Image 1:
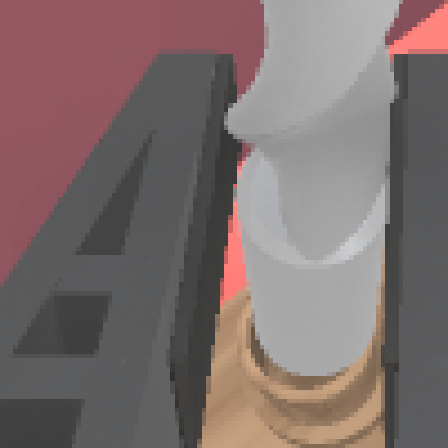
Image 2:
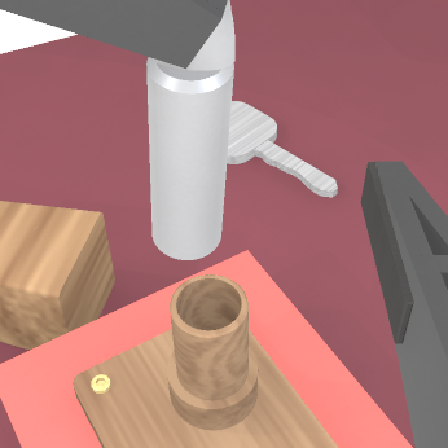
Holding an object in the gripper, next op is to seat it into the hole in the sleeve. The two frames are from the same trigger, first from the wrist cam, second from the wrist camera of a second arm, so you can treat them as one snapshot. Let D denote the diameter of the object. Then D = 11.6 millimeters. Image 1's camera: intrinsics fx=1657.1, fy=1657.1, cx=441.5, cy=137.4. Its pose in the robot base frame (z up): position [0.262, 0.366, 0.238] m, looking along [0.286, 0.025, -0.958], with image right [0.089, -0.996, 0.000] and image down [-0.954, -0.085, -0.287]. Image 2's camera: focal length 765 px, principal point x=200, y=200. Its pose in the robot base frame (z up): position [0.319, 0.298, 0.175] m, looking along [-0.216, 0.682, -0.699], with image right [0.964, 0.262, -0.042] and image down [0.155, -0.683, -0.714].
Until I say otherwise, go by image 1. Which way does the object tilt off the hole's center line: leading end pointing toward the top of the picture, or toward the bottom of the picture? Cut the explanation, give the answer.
down
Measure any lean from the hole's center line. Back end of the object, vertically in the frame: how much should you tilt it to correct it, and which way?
5°, down
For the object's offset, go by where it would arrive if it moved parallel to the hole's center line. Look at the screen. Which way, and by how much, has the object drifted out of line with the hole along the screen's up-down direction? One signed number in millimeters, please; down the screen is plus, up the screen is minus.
+2.6 mm
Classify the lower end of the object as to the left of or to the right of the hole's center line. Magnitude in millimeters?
2.8 mm right
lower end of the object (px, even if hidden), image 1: x=315, y=320
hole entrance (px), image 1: x=304, y=332
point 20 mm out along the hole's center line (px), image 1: x=288, y=296
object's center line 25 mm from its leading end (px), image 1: x=313, y=241
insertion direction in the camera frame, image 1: [0.00, 0.29, 0.96]
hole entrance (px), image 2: x=208, y=303
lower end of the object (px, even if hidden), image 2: x=186, y=236
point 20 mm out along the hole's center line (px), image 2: x=204, y=231
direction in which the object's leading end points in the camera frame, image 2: [-0.03, 0.66, 0.75]
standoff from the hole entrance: 21.3 mm
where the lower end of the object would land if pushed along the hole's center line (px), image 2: x=192, y=313
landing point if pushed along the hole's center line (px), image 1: x=329, y=355
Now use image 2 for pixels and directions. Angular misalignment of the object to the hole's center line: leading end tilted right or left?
left
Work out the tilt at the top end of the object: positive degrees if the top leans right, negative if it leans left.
+4°
